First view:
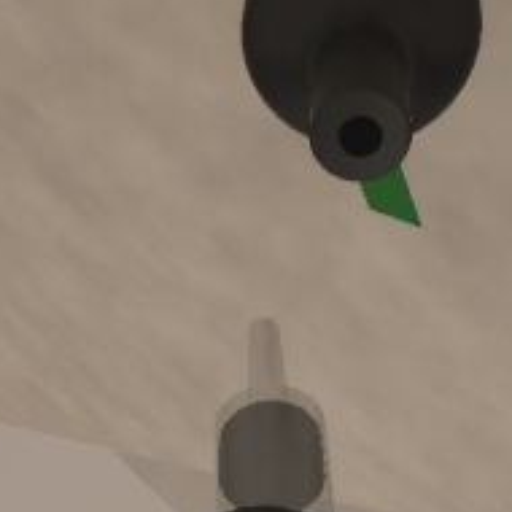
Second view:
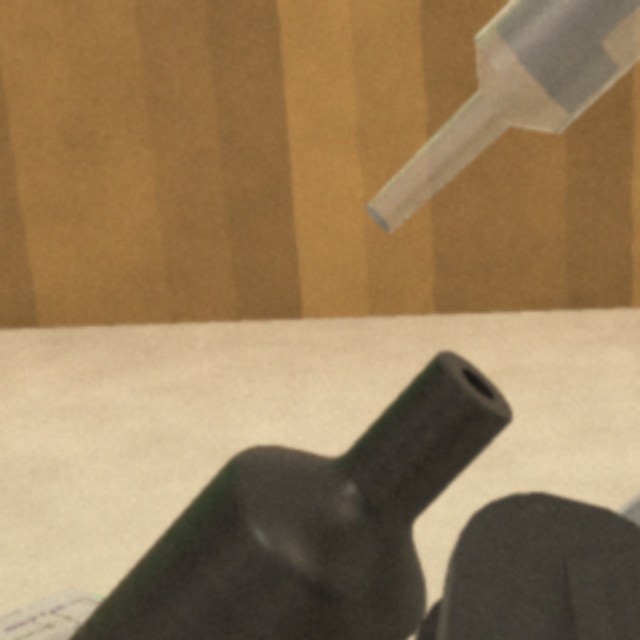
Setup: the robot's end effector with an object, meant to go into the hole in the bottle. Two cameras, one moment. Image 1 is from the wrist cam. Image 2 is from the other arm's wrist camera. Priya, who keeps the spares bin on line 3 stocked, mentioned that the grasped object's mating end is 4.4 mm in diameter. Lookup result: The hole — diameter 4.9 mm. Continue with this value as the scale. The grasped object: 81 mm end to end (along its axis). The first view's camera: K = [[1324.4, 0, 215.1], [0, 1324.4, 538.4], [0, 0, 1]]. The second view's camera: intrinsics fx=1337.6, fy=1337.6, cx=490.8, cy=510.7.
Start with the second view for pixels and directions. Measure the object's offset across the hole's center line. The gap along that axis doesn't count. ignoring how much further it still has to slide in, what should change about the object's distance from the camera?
make it farther
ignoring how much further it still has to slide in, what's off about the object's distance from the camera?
it's too close
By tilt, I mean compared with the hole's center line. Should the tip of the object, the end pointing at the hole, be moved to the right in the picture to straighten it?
Yes
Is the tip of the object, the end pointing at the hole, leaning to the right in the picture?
No
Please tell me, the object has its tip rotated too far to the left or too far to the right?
Too far to the left.
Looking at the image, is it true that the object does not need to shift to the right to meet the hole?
No
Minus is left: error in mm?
-19.2 mm
